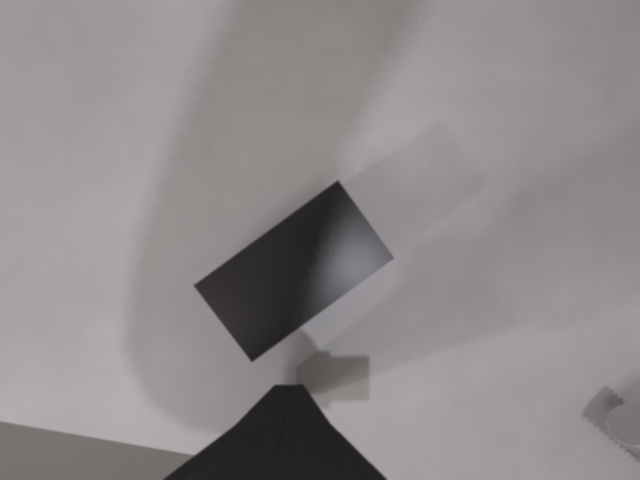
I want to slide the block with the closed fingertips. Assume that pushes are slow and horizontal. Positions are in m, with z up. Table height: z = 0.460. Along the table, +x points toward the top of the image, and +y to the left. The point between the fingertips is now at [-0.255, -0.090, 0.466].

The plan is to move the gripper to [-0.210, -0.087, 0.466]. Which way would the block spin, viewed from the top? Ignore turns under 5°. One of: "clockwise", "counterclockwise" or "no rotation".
clockwise

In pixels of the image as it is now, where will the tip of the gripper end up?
[281, 294]

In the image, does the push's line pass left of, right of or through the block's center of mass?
Left of it

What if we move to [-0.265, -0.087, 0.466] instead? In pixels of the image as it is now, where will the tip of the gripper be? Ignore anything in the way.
[283, 419]
